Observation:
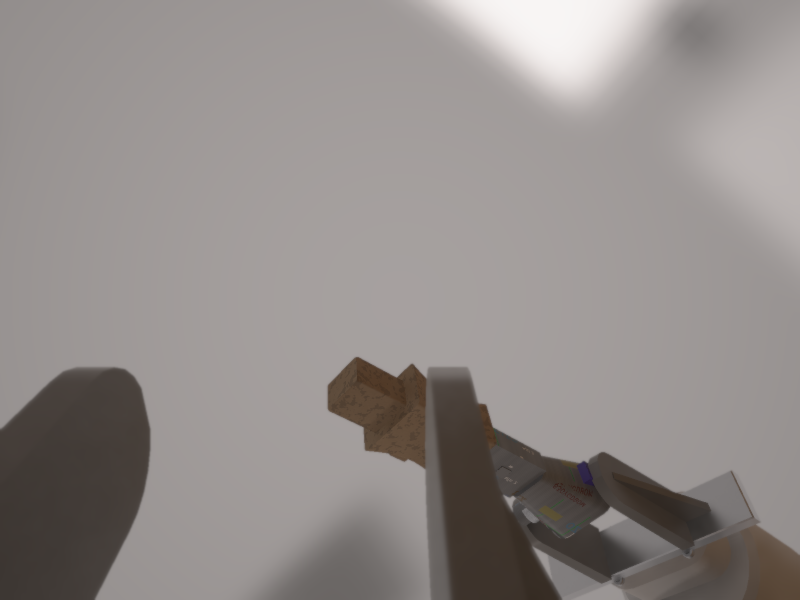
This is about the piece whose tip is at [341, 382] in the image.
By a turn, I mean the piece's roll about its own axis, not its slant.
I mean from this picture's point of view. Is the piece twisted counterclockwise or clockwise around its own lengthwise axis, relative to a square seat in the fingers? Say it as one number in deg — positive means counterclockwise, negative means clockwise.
7
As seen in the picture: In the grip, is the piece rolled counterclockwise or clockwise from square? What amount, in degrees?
7° counterclockwise
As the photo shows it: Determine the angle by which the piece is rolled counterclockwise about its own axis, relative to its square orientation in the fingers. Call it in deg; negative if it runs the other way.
7
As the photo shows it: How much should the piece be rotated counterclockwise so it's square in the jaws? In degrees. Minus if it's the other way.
-7
